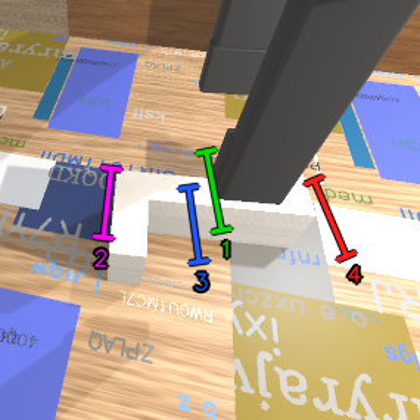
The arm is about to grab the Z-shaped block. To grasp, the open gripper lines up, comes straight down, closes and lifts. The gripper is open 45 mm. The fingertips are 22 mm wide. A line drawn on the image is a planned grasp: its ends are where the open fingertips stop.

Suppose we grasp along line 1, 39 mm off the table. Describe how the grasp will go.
The fingers miss it, and close on air.
